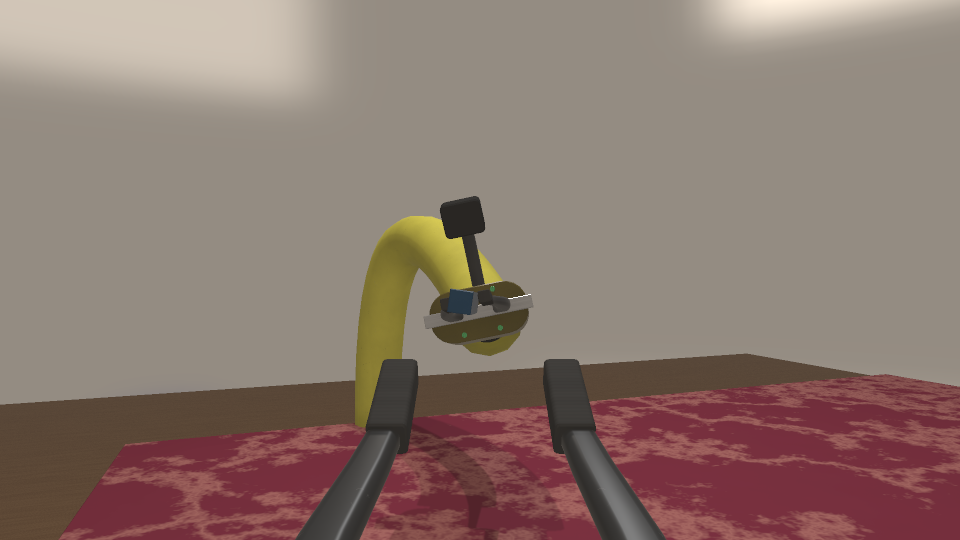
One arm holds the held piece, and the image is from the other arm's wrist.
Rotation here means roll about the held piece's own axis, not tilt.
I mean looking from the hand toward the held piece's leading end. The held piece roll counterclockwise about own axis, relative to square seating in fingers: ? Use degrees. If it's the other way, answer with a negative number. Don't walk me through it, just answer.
20
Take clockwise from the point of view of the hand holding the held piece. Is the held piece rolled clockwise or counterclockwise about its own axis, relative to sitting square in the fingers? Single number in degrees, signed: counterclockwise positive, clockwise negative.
20
